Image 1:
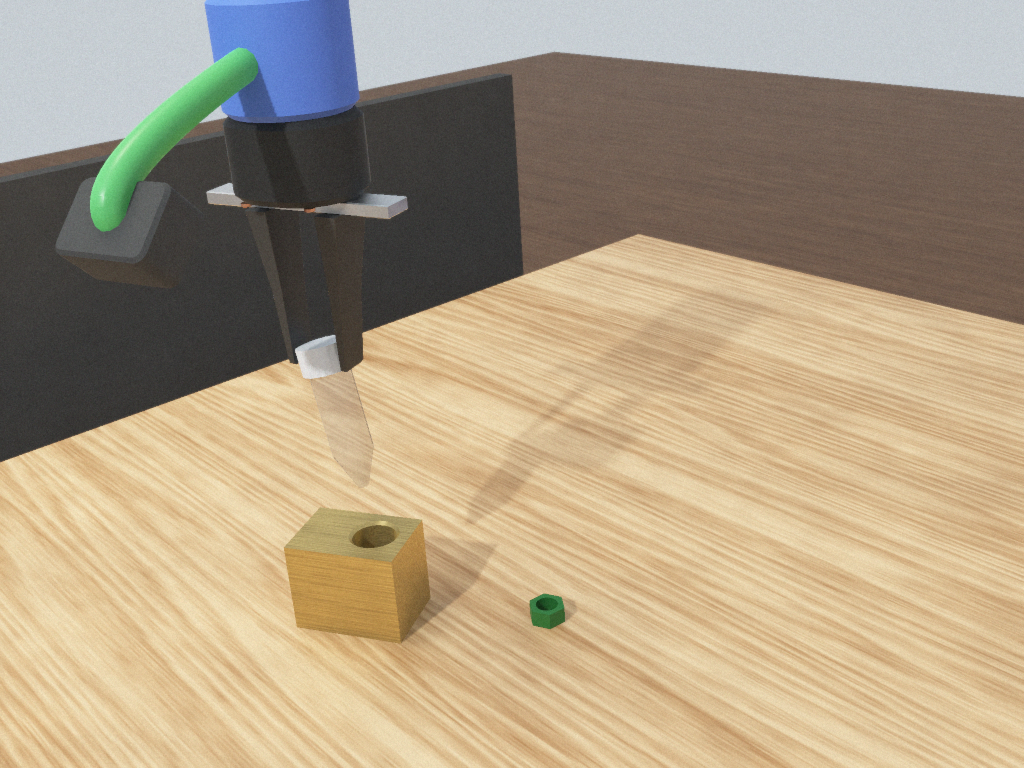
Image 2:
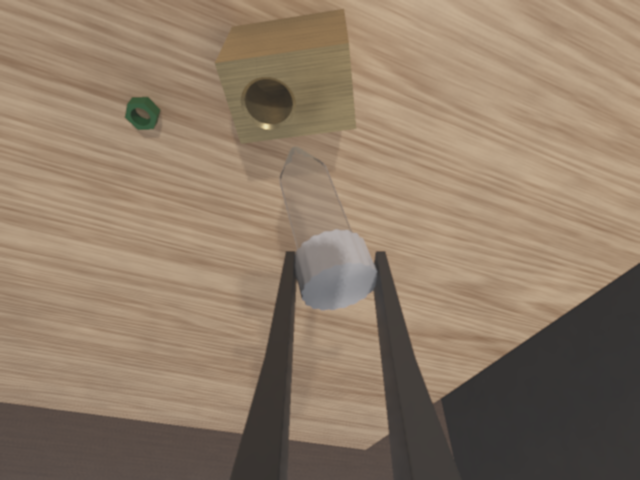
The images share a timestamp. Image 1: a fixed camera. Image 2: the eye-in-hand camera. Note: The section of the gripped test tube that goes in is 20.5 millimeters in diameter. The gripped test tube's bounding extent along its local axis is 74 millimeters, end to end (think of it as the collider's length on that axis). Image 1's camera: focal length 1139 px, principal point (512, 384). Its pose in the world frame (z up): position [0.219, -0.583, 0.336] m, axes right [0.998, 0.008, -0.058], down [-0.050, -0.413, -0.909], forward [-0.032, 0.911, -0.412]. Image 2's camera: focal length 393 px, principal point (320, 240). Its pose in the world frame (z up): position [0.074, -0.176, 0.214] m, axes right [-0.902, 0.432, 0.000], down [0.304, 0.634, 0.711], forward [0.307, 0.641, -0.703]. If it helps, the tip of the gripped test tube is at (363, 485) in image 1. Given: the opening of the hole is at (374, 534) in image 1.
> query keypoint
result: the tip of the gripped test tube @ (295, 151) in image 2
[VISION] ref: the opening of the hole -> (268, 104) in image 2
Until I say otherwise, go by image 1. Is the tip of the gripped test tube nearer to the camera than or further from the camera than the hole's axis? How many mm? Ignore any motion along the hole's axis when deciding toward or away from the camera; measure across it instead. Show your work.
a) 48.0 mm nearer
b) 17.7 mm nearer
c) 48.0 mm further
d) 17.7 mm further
Image 1: tip at (363, 485), hole at (374, 534)
Image 2: tip at (295, 151), hole at (268, 104)
Let g be the gap along the axis, d the offset away from image 1's camera, and s the offset to the right in image 1
s ≈ -2.0 mm
In image 1 it looks 24.1 mm out along the axis: 0.86 g + 0.52 d = 24.1
In image 2 it looks 15.2 mm across the axis (right is positive): 0.79 d - 0.62 s = 15.2
Solving: g = 17.3 mm, d = 17.7 mm
So: d
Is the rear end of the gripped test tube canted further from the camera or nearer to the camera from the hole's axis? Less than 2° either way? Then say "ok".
further
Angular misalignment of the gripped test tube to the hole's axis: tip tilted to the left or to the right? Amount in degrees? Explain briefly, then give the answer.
Tip at (363, 485)
50 mm back along its center line: (335, 390)
If it were straight, that would be at (352, 393)
The difference has a component of 16.2 px to the left
At about 2.12 px/mm, that's 16.2 / 2.12 = 7.6 mm
Its rear end leans asin(7.6 / 50) = 9° that way, so its tip points to the right
So: right, 9°
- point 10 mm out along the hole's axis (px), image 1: (371, 516)
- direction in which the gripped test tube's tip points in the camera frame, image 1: [0.24, 0.94, 0.25]
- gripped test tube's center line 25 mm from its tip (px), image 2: (307, 188)
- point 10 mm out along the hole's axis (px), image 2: (266, 115)
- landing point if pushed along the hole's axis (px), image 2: (296, 130)
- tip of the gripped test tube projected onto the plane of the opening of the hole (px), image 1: (367, 516)
